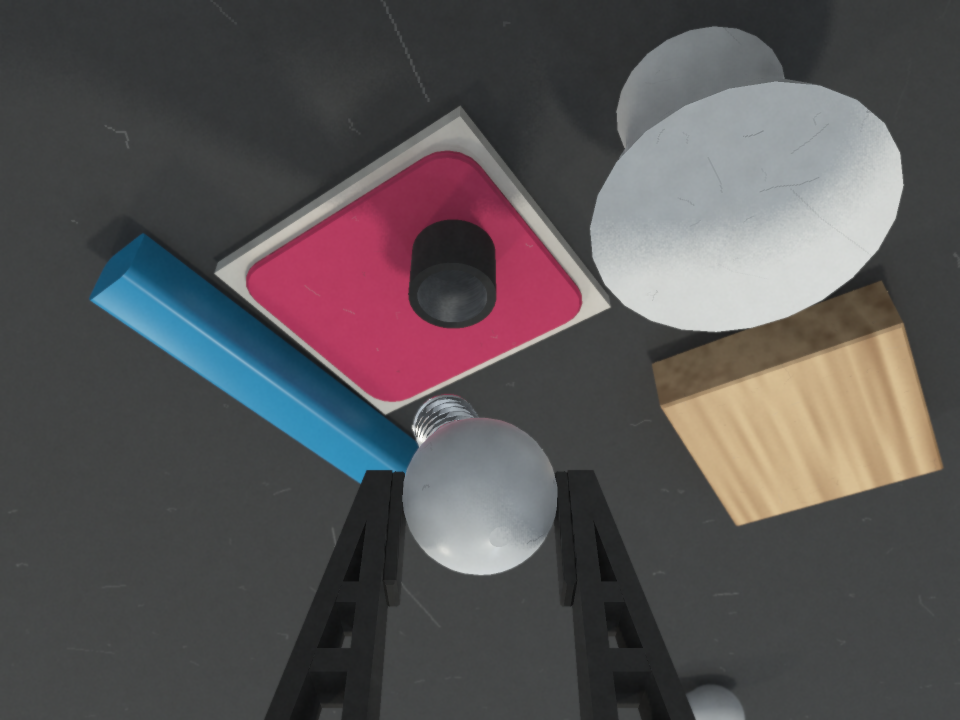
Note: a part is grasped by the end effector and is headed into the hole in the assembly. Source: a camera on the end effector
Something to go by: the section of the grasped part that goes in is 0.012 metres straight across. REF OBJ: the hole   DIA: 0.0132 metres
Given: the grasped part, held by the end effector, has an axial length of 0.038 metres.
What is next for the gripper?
Swing the part's tail end 13° left and 26° to the far side, pivoting on its leading end. Shift the part 0.6 mm right and 11.9 mm to the near side. Then slide it straight in.
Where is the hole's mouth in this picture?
(452, 296)
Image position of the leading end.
(444, 422)
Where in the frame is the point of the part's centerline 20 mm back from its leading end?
(470, 475)
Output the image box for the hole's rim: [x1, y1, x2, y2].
[417, 270, 487, 322]
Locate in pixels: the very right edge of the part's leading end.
(474, 420)
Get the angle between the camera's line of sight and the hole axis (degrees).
42
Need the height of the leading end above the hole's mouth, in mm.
20.8
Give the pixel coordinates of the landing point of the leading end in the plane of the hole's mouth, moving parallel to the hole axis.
(447, 341)
